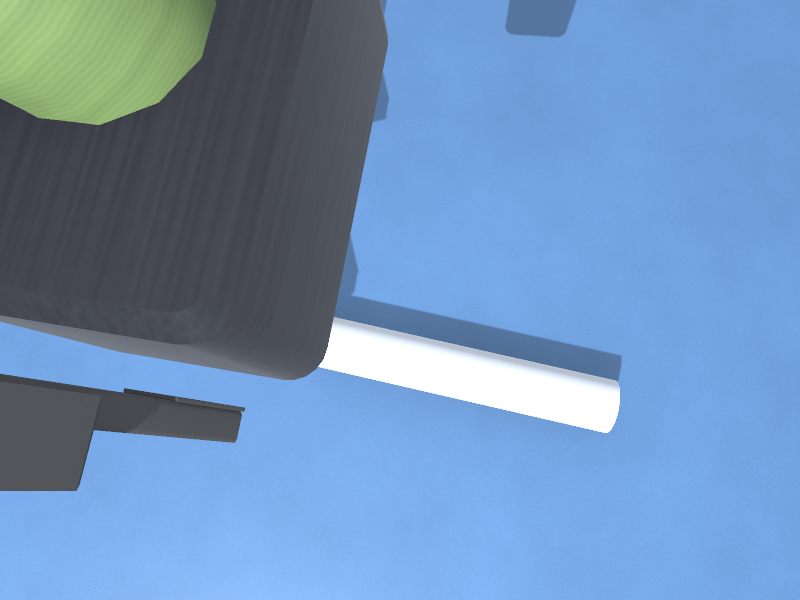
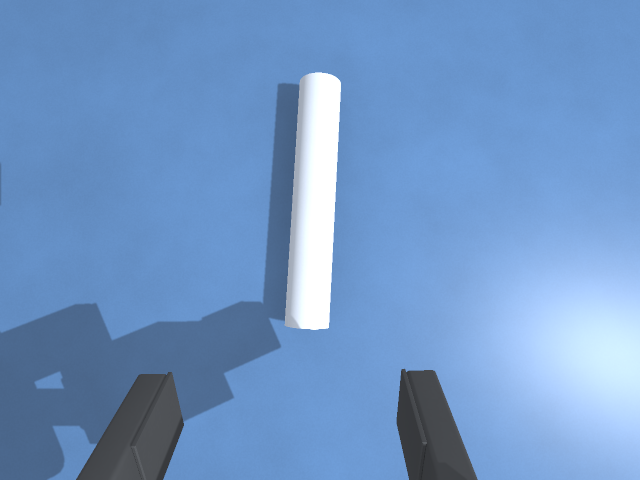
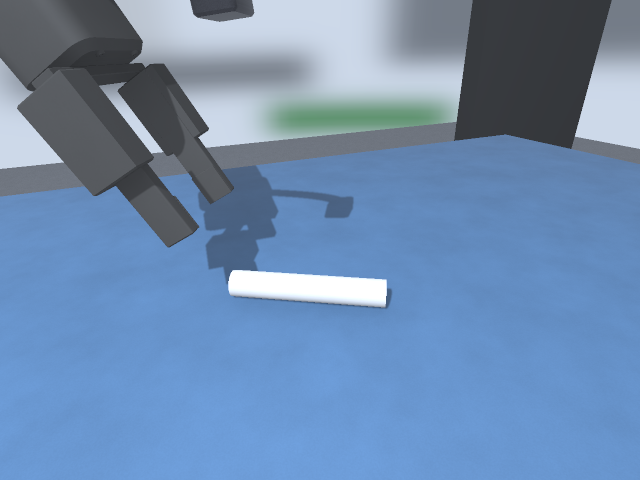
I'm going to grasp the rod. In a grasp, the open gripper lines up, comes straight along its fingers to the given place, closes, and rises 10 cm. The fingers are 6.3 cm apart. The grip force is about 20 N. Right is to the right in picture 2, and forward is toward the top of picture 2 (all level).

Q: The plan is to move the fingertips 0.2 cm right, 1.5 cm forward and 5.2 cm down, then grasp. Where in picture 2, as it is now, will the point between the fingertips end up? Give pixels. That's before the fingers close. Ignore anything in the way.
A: (304, 322)

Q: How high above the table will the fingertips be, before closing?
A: 0.9 cm

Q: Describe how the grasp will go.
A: It's held firmly, and lifts cleanly.

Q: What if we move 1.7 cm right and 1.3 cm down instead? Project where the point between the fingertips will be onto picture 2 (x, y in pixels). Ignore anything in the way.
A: (346, 384)

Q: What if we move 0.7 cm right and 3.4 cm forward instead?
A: (313, 279)

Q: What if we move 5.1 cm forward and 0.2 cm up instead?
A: (289, 221)
